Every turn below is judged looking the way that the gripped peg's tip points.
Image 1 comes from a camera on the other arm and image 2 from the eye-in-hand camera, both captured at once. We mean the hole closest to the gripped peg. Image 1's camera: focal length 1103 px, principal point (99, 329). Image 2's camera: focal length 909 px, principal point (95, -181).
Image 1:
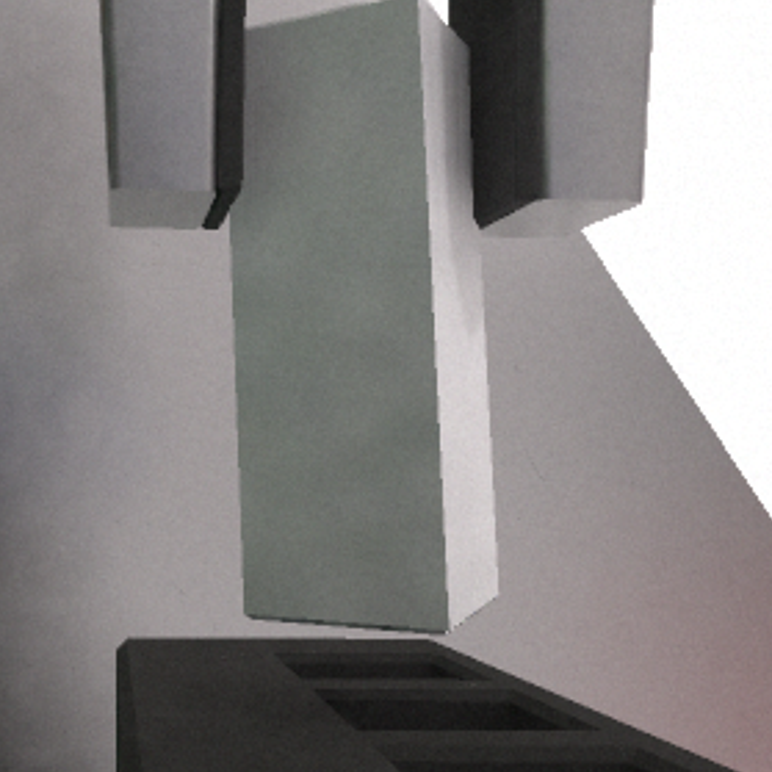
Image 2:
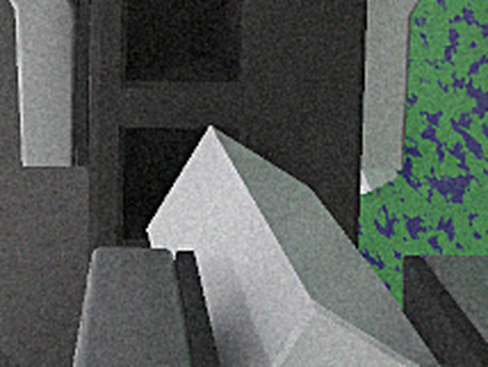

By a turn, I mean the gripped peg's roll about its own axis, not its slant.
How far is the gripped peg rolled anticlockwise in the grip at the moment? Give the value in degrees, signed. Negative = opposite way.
-31
